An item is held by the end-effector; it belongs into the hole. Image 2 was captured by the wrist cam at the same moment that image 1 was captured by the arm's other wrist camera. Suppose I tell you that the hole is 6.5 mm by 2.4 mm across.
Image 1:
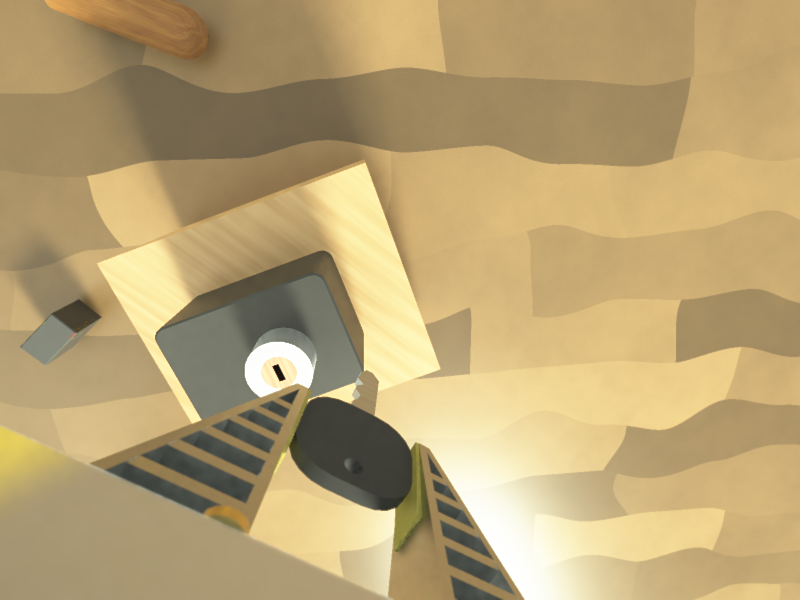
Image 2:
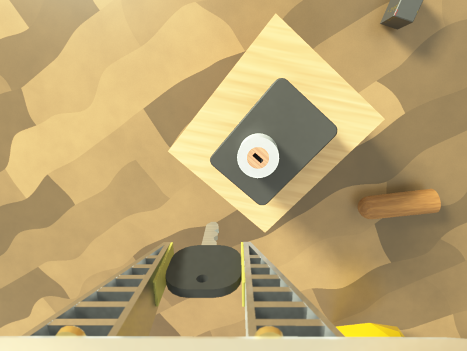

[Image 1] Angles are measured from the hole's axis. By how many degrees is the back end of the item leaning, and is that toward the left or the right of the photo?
6°, toward the left.

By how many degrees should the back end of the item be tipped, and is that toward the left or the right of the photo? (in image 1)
6°, toward the right.

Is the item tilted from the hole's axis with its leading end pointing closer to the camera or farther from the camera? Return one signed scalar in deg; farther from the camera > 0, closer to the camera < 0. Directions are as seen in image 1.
1

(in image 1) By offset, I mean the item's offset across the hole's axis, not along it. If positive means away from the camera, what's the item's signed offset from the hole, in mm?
-19 mm

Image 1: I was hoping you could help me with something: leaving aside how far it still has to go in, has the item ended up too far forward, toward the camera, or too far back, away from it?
forward

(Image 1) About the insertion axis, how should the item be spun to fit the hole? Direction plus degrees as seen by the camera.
CW 41°

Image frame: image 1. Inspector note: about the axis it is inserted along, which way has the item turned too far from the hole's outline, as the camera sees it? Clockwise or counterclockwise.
counterclockwise
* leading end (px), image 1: (368, 374)
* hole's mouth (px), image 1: (279, 372)
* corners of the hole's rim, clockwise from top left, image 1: (271, 366), (278, 363), (286, 379), (279, 381)
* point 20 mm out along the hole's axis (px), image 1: (267, 403)
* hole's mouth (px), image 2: (257, 158)
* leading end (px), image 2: (213, 223)
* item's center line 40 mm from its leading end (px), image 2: (203, 276)
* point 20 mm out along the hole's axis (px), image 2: (257, 167)
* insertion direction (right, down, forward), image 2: [0.11, -0.30, 0.95]
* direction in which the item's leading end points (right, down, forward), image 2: [0.01, -0.28, 0.96]
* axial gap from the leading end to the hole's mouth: 29 mm
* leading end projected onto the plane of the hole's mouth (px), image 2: (222, 200)
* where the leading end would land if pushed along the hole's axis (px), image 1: (367, 335)
